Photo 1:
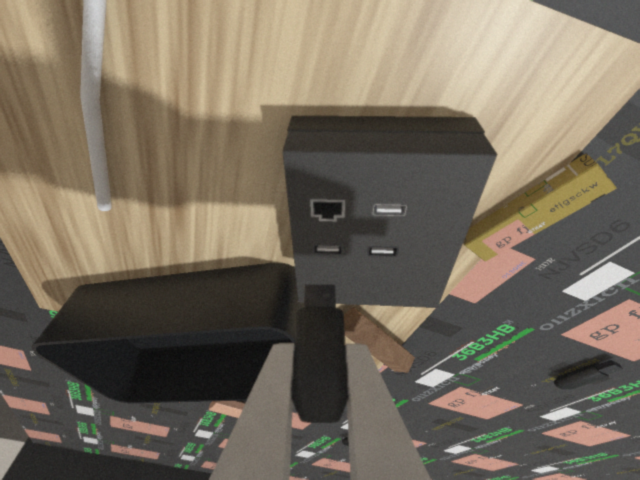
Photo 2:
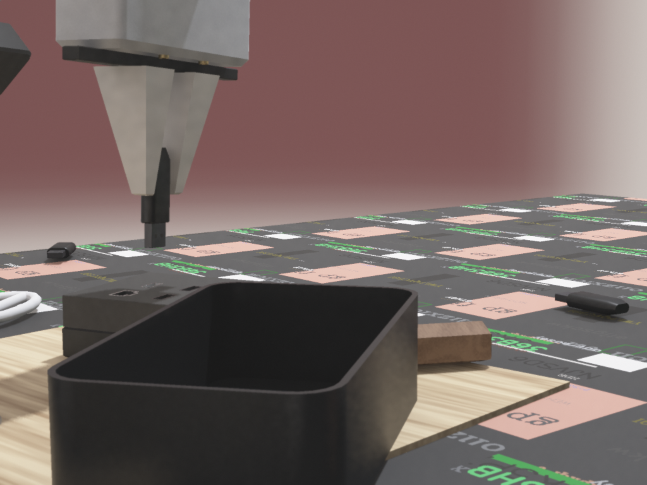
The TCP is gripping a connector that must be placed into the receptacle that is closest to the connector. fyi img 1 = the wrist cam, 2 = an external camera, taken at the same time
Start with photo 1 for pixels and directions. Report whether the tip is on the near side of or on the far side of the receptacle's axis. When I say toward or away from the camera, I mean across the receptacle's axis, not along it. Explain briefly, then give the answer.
Photo 1: tip at (320, 287), receptacle at (327, 249)
Photo 2: tip at (154, 247), receptacle at (164, 296)
Let g be the gap along the axis, d the offset away from photo 1's camera, and s the offset to the right in photo 1
s ≈ -2.1 mm
In photo 1 it looks 15.3 mm out along the axis: 0.71 g + 0.71 d + 0.01 s = 15.3
In photo 2 it looks 24.4 mm out along the axis: 0.98 g - 0.11 d + 0.15 s = 24.4
Solving: g = 24.9 mm, d = -3.3 mm
Answer: Near side

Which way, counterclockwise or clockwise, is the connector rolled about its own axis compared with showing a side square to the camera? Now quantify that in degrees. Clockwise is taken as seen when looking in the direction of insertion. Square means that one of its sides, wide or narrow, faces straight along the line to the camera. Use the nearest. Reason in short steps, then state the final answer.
Across its tip, its midline runs from (304, 287) to (335, 287)
Square to the camera, that would run from (304, 287) to (335, 287)
So it's rolled about 0°
Answer: 0°

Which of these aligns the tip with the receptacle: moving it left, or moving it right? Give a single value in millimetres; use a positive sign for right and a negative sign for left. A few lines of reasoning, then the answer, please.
Tip at (320, 287), receptacle at (327, 249)
Gap along the axis ≈ 24.8 mm
Pushed straight in, it lands at (323, 244)
Its miss has a component of 4.7 px left
Scale that way ≈ 2.19 px/mm
Offset = 4.7 / 2.19 = 2.1 mm
Answer: 2.1

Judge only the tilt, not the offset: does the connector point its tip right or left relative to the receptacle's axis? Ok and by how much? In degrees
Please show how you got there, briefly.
Tip at (320, 287)
30 mm back along its center line: (320, 359)
If it were straight, that would be at (314, 358)
The difference has a component of 5.9 px right
At about 3.01 px/mm, that's 5.9 / 3.01 = 2.0 mm
Its tail end leans asin(2.0 / 30) = 4° that way, so its tip points left
Answer: Left, 4°
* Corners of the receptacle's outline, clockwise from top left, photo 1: (314, 245), (341, 246), (341, 253), (314, 252)
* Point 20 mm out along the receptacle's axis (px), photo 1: (325, 283)
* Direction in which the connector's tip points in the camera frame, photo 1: [0.00, -0.69, 0.73]
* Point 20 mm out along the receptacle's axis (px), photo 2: (163, 256)
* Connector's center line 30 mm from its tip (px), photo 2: (155, 185)
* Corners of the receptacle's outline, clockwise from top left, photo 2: (152, 298), (166, 294), (175, 295), (161, 299)
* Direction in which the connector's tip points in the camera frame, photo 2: [-0.02, 1.00, 0.08]
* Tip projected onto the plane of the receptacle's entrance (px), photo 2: (156, 297)
